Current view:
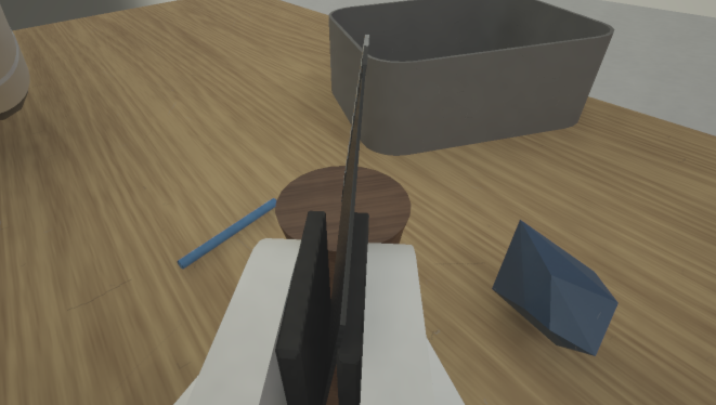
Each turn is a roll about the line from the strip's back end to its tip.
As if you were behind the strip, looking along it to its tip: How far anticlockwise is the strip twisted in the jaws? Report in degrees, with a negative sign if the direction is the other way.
-8
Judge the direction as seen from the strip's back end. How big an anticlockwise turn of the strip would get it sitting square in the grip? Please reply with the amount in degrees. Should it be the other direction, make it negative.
8
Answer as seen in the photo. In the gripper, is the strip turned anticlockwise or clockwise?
clockwise
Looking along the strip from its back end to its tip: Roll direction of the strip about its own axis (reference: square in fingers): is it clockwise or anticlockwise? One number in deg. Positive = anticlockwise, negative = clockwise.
-8
